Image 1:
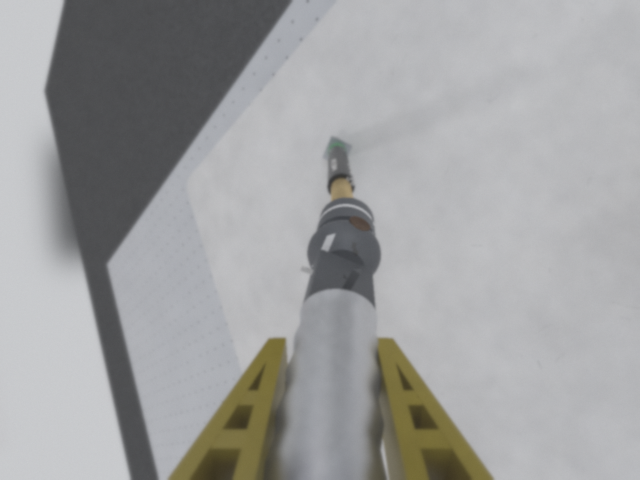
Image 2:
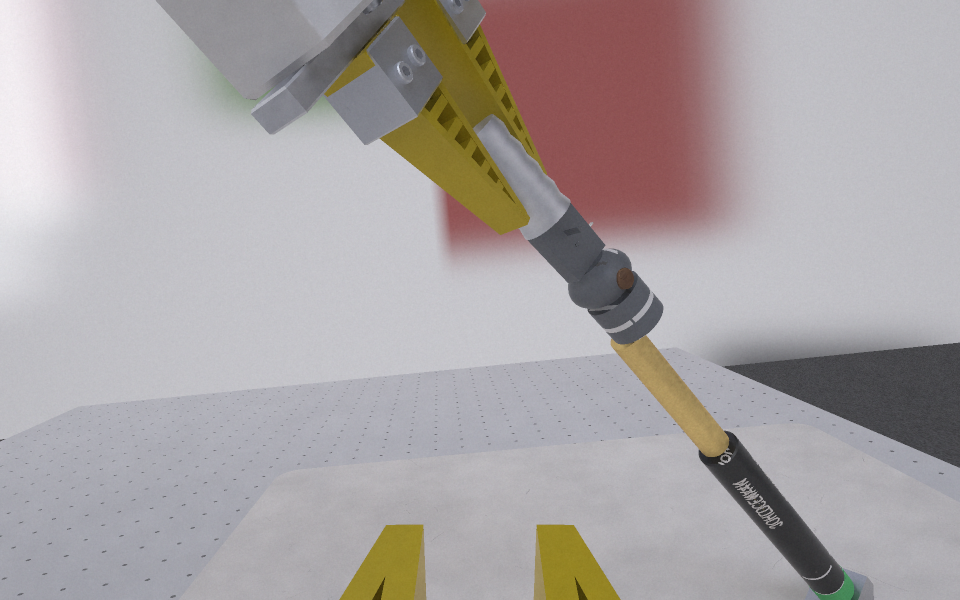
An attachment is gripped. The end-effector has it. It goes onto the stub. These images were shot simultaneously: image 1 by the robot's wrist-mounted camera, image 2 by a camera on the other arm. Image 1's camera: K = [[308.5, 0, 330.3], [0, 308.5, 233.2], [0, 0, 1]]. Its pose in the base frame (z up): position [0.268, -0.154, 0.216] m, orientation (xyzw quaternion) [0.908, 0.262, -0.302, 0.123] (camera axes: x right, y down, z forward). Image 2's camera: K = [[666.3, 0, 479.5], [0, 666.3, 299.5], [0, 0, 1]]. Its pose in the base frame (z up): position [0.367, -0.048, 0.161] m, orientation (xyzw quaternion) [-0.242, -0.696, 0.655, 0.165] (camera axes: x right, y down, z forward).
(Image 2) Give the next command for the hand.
Tilt the attachment's back end 2° to the right and 7° toward the viewer, pivoting on its leading end. Shift the attachment 5.7 mm to the left and 3.7 mm away from the viewer. Then push it straight on.
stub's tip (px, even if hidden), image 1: x=346, y=238
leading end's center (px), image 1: x=346, y=222
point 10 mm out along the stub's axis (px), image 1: x=348, y=252
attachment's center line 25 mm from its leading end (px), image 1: x=342, y=267
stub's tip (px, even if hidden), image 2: x=621, y=332
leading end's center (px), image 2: x=638, y=322
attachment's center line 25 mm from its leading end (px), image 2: x=586, y=263
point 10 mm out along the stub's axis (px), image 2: x=604, y=311
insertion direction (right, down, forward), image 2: [0.62, 0.66, 0.43]
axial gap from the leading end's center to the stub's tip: 1.8 mm
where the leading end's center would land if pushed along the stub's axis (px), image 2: x=641, y=326
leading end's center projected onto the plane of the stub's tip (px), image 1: x=346, y=220

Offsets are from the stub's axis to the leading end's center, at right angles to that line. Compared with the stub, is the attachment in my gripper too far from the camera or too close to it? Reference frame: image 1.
It's too close to the camera.

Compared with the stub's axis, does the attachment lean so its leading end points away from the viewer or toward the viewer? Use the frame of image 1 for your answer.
toward

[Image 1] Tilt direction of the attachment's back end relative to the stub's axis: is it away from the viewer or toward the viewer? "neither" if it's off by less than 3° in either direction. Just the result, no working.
away
